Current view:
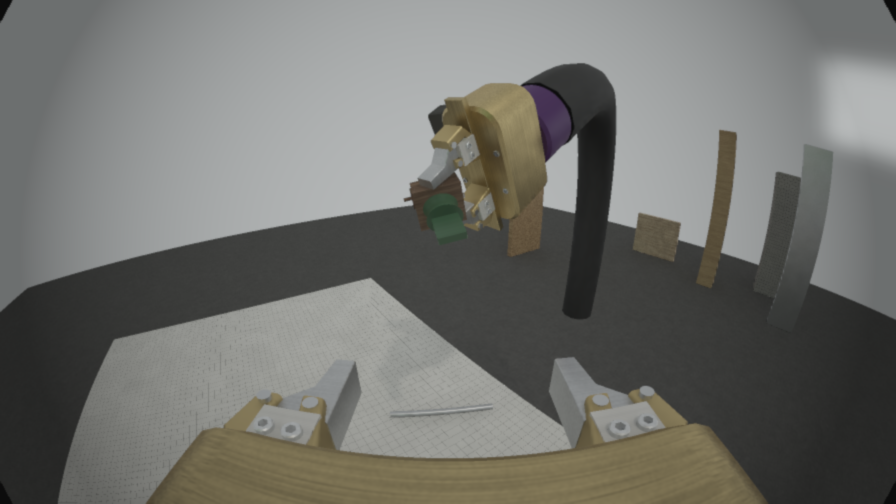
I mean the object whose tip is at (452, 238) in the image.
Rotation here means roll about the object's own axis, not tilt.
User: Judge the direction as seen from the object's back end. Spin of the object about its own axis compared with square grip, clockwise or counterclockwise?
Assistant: Counterclockwise
